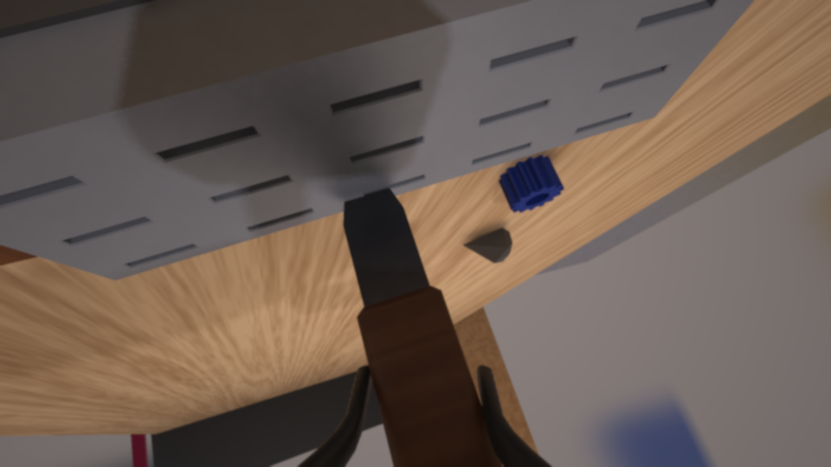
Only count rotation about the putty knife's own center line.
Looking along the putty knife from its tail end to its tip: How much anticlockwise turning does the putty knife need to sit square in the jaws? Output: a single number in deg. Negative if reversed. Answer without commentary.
-2.8
